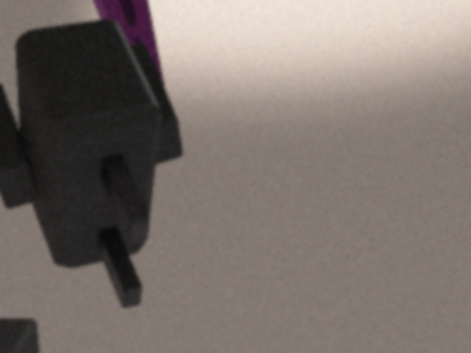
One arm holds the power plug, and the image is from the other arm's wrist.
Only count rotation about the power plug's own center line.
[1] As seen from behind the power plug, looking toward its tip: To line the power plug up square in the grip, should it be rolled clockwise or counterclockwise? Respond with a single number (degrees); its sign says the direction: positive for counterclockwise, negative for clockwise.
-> -12
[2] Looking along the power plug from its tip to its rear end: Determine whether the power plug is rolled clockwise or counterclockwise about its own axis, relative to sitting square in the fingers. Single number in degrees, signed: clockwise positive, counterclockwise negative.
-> 12
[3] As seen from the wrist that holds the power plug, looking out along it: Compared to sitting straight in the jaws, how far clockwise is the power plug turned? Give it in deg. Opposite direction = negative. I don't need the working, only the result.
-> -12
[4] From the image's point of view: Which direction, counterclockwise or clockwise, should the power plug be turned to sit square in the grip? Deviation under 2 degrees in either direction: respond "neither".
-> counterclockwise
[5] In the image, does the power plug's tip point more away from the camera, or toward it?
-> toward
